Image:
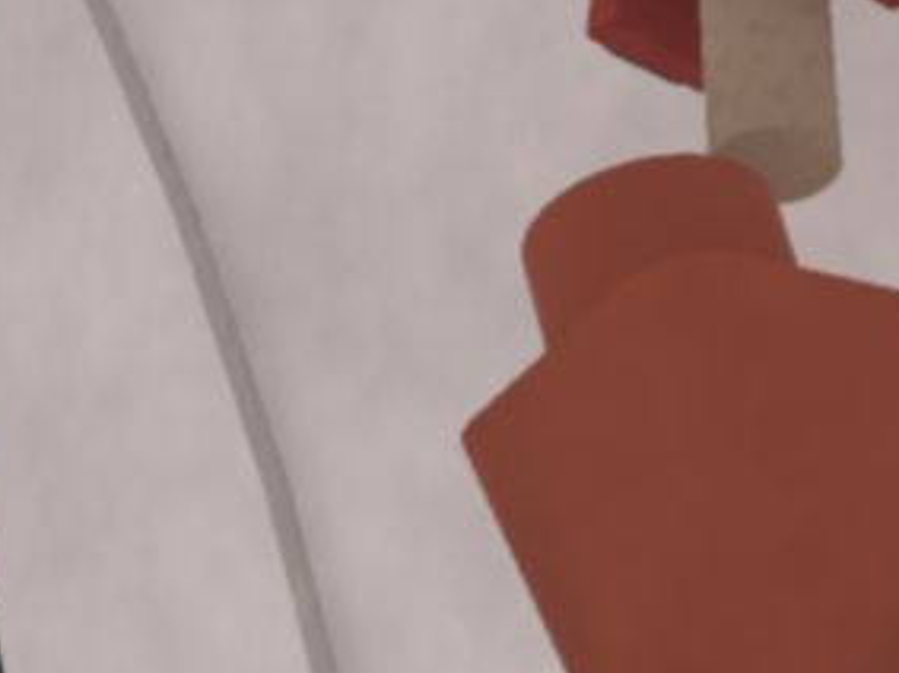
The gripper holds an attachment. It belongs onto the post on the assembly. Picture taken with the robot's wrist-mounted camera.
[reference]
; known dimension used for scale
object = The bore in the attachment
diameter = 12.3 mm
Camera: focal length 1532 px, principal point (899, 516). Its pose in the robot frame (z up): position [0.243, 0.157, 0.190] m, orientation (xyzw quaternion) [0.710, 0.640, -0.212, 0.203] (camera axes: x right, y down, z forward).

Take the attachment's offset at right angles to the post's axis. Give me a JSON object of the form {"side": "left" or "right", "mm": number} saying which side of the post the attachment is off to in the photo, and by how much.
{"side": "left", "mm": 10.4}
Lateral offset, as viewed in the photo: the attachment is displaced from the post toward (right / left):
Left
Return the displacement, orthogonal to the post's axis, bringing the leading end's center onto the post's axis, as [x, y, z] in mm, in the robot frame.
[2.2, 4.0, -11.1]
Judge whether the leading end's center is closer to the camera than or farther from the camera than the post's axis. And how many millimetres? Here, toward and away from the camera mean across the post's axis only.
6.1 mm closer
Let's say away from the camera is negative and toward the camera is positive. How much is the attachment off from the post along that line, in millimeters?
+6.1 mm
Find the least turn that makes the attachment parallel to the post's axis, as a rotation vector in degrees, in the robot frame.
[4, -7, -10]
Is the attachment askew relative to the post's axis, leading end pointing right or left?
Left
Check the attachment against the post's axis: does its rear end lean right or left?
Right
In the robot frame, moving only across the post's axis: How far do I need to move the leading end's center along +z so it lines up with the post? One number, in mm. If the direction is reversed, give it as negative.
-11.1
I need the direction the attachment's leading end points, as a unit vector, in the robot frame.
[-0.93, -0.34, -0.11]
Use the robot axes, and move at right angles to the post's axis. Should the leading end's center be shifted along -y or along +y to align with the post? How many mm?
4.0 mm +y
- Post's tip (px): (776, 173)
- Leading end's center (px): (650, 230)
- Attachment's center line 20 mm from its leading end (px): (717, 457)
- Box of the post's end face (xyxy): [716, 139, 834, 204]
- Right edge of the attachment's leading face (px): (775, 202)
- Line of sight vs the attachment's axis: 58.7°
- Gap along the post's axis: 8.8 mm
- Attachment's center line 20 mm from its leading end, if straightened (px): (657, 468)
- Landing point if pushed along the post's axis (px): (647, 133)
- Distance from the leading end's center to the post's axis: 12.0 mm
